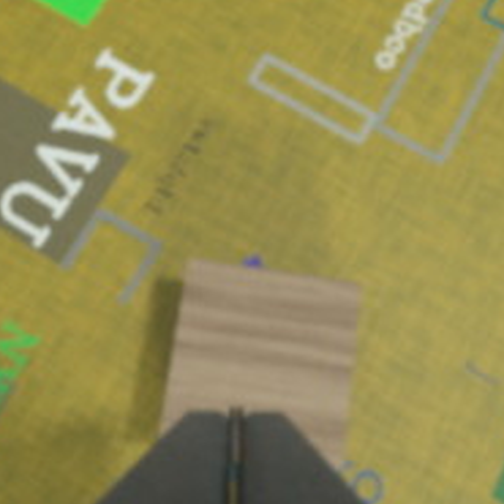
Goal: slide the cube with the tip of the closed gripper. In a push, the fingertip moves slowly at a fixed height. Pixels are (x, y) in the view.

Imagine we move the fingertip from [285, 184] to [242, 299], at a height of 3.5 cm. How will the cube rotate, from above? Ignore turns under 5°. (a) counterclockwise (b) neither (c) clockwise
a
